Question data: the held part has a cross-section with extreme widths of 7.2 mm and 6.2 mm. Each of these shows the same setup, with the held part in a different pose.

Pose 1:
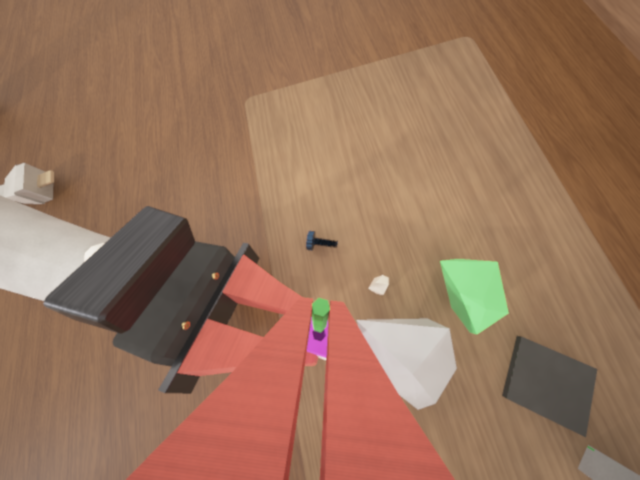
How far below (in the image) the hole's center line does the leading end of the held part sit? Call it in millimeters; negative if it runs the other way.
-1.3
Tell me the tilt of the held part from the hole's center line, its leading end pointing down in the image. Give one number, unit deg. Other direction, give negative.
0
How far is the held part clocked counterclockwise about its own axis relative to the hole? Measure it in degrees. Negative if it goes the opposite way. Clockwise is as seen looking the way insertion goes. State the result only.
1
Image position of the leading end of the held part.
[319, 324]

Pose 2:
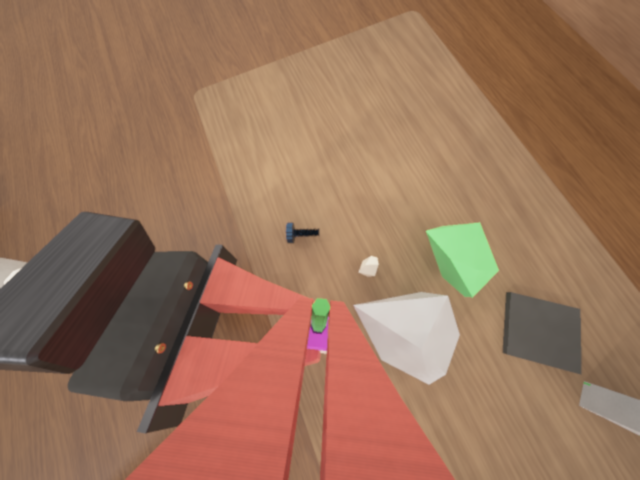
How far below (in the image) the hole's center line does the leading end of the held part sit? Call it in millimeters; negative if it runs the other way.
-0.3
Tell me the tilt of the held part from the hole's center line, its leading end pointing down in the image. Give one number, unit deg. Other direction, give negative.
0
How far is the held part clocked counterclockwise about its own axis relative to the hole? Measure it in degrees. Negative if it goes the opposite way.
0
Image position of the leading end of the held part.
[318, 324]

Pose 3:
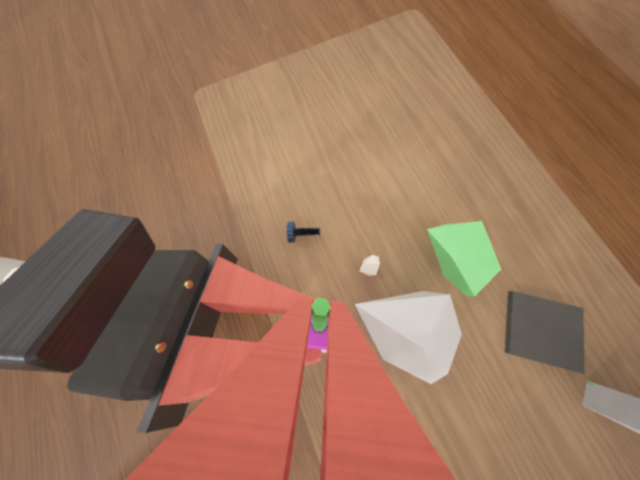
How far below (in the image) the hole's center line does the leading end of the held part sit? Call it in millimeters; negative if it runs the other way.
0.0
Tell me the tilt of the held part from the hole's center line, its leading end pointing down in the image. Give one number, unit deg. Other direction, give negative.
0
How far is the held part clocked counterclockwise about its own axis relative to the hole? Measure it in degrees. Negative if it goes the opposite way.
0
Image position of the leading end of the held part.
[319, 324]

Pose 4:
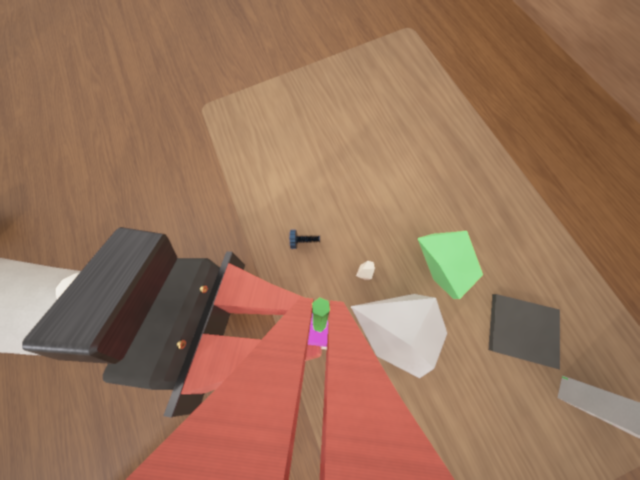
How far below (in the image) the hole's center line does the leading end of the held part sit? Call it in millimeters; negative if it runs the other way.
3.6
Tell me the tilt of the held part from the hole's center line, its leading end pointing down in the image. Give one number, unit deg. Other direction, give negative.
0
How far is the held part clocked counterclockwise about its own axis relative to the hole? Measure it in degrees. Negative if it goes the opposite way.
-16
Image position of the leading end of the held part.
[319, 324]

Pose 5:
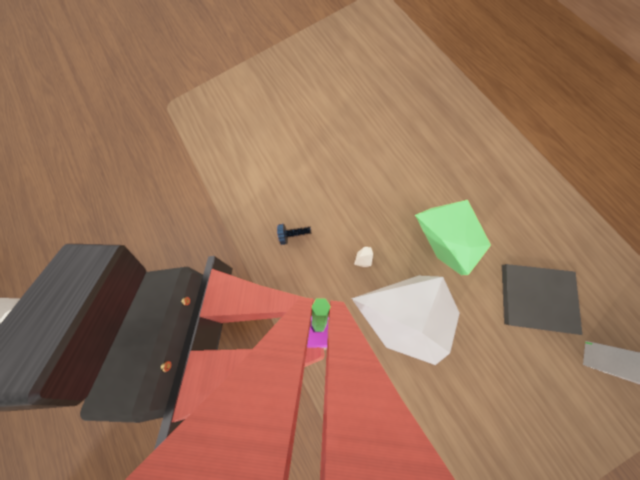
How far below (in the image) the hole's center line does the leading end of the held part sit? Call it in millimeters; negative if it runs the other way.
0.6
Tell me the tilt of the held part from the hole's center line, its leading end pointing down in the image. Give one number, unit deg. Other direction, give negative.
2
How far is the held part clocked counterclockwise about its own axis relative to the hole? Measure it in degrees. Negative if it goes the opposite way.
1
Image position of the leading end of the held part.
[319, 324]

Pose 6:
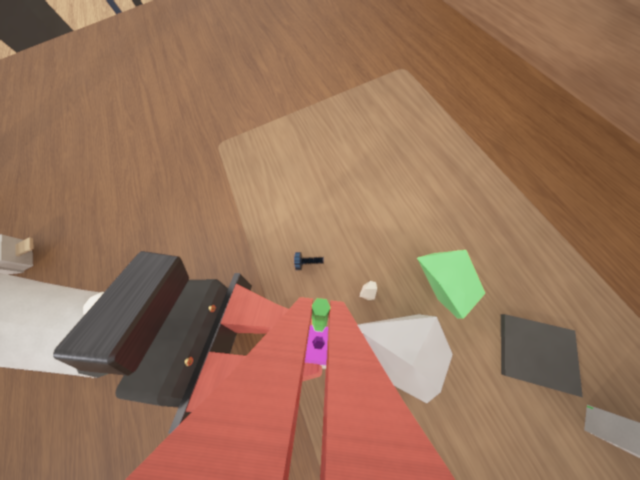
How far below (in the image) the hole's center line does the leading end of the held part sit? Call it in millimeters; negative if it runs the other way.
-1.3
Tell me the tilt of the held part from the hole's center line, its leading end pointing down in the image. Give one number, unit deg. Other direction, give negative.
-6
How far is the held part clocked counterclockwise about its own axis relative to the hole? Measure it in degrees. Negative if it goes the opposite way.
1
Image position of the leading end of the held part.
[319, 324]
